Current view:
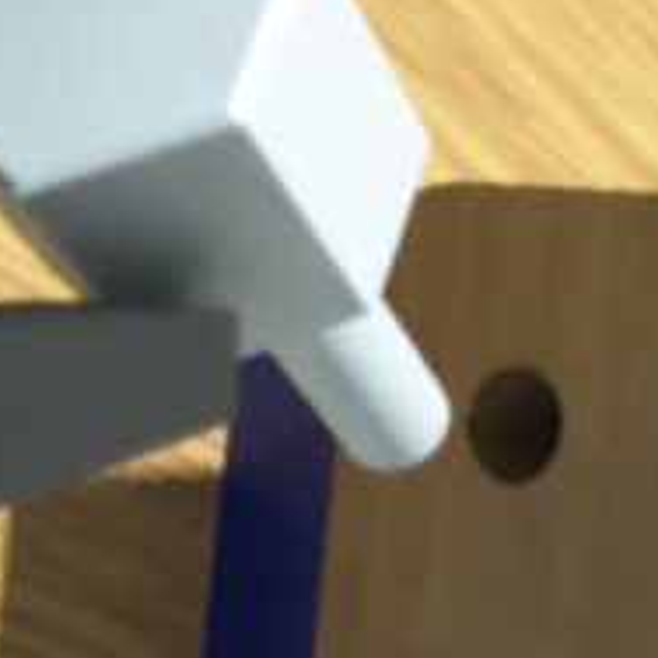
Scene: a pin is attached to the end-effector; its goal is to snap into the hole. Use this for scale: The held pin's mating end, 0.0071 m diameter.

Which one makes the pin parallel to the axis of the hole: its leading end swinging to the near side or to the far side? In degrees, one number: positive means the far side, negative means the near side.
-22
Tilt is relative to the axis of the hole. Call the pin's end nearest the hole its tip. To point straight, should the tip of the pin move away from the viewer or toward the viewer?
toward
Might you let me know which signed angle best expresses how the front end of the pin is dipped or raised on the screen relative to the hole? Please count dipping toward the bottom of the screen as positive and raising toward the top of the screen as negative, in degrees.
+23°
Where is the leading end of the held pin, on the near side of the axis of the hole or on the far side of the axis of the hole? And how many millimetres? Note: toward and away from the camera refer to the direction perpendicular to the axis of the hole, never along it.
Near side, 2 mm
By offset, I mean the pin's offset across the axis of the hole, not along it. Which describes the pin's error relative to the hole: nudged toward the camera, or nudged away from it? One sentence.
It's nudged toward the camera.
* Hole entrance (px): [513, 425]
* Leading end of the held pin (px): [395, 421]
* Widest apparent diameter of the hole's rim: 121 px
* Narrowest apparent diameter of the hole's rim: 97 px
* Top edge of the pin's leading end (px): [403, 373]
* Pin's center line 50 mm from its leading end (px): [118, 33]
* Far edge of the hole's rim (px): [465, 424]
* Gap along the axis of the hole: 15 mm
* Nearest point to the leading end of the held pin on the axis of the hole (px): [373, 423]
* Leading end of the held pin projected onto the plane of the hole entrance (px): [534, 423]
